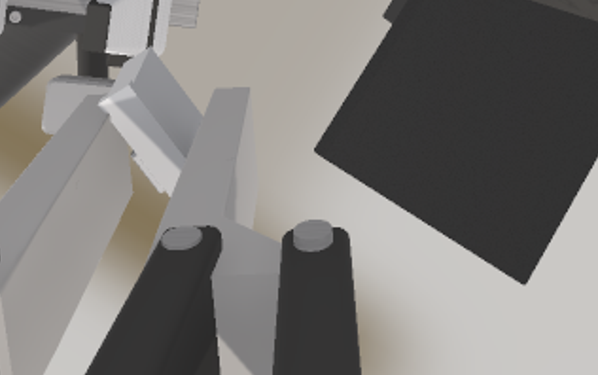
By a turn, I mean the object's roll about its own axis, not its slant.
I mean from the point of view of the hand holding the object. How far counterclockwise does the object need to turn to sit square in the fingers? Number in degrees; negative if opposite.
-29

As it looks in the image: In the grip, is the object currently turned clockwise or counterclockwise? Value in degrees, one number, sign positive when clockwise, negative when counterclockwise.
-29

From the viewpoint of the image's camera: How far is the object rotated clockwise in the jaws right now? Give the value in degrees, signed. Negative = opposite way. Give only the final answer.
-29

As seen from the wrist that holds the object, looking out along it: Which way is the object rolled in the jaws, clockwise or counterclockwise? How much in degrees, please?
29° counterclockwise
